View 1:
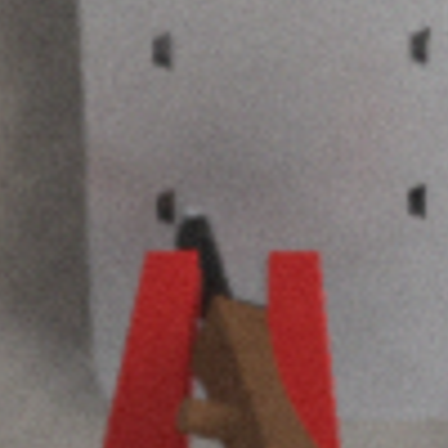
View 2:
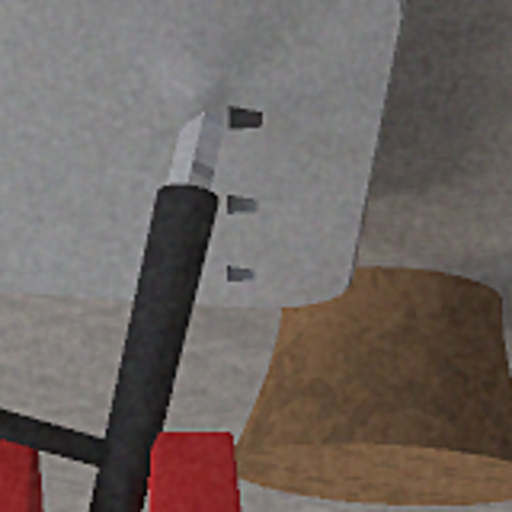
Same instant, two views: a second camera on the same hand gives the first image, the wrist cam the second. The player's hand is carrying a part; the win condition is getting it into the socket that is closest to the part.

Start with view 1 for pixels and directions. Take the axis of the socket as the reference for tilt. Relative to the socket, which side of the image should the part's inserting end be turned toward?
Right

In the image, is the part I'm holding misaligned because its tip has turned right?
No

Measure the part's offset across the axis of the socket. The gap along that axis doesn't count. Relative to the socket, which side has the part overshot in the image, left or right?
Right

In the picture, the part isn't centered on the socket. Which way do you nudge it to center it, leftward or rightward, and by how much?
Leftward, 2.8 mm

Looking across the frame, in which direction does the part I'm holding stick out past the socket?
To the right.

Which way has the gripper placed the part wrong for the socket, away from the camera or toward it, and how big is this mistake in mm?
Away from the camera, 1.1 mm.
